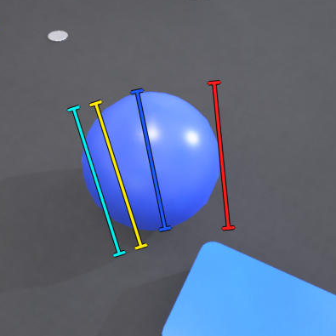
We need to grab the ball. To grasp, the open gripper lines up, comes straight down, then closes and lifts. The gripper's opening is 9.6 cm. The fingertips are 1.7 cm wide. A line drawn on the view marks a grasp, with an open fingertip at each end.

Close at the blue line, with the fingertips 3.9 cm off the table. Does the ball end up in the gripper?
Yes
